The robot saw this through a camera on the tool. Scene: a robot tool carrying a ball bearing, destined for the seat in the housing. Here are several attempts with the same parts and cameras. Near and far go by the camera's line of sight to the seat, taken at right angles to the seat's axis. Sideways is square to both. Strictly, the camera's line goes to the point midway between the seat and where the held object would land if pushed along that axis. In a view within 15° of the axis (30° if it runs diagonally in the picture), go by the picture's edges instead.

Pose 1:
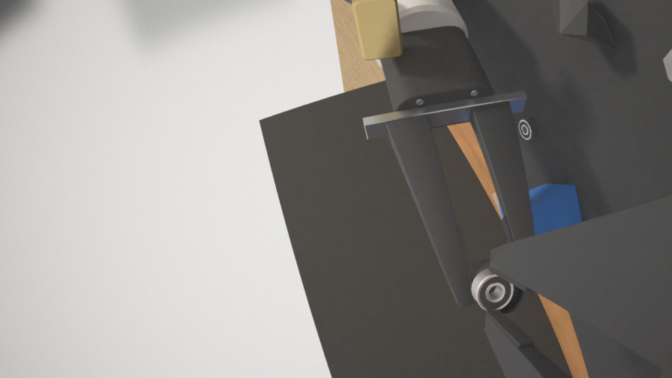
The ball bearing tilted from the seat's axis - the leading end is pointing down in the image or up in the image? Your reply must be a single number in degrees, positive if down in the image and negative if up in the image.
-7
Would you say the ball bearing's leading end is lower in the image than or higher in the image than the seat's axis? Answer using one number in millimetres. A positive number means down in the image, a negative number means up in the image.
-5.8
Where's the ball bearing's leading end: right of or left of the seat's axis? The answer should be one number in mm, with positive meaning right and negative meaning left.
-10.8

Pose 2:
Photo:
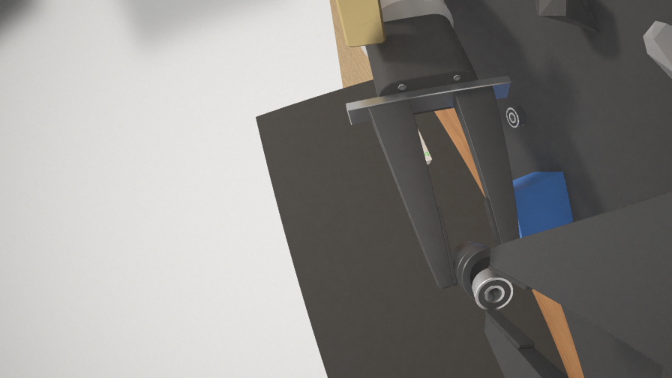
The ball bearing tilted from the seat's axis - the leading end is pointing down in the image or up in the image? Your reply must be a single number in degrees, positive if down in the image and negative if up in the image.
-20
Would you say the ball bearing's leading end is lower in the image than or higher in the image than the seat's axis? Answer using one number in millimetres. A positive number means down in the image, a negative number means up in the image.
2.6
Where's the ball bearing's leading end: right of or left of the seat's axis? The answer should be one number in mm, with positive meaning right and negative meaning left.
-0.3

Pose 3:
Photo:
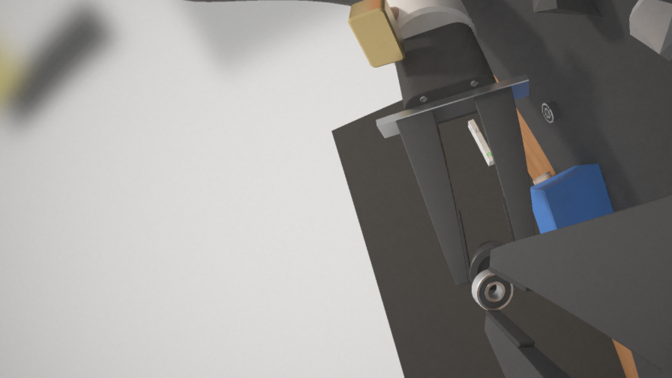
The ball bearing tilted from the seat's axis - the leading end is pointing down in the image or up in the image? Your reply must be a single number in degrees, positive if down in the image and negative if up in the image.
0
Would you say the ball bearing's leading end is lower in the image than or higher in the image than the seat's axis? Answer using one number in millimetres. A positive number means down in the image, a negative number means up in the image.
4.4
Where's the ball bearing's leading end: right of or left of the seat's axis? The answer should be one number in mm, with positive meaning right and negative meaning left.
-2.6

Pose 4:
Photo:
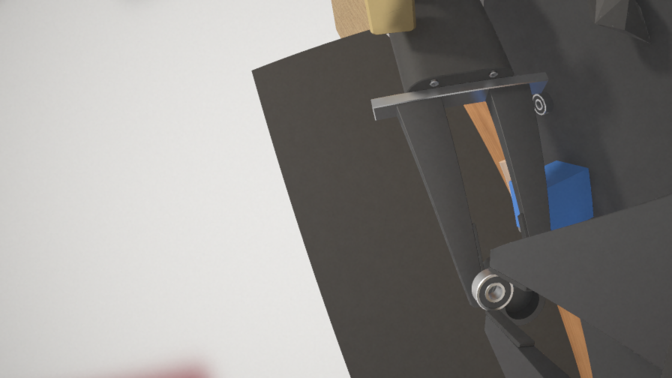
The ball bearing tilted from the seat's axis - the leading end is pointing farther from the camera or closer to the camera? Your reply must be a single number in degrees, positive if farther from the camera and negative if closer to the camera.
2
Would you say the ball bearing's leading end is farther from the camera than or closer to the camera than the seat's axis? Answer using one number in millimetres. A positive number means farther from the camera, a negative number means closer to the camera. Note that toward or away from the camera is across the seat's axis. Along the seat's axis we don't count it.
-18.5
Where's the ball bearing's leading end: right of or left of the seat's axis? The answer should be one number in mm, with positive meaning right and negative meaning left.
-6.5
